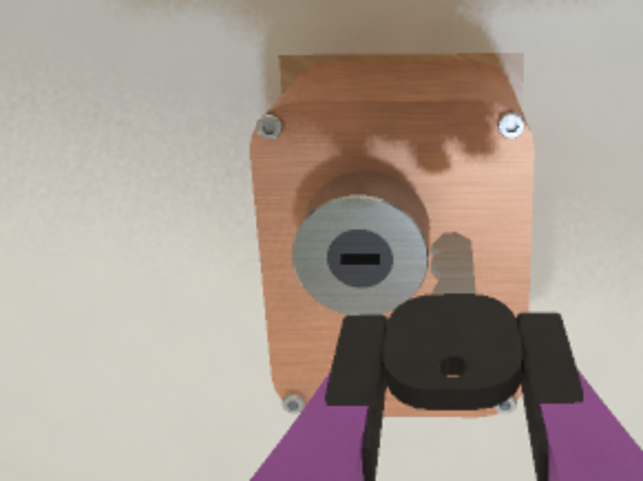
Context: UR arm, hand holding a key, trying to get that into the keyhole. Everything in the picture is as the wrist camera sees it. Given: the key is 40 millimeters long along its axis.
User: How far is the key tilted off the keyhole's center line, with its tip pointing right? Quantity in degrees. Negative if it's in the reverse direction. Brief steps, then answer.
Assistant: Tip at [450, 237]
30 mm back along its center line: [452, 344]
If it were straight, that would be at [452, 344]
The difference has a component of 0.0 px right
At about 6.61 px/mm, that's 0.0 / 6.61 = 0.0 mm
Its tail end leans asin(0.0 / 30) = 0° that way
So: 0
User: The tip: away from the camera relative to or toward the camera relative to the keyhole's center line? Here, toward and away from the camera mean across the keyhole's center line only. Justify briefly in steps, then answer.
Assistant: Tip at [450, 237], keyhole at [360, 258]
Gap along the axis ≈ 5.9 mm
Pushed straight in, it lands at [449, 222]
Its miss has a component of 46.1 px toward the camera
Scale that way ≈ 4.18 px/mm
Offset = 46.1 / 4.18 = 11.0 mm
So: toward
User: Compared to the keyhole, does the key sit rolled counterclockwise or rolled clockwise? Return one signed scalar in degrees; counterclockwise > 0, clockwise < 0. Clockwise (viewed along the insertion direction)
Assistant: 1
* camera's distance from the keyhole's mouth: 13.3 cm
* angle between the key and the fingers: 0°
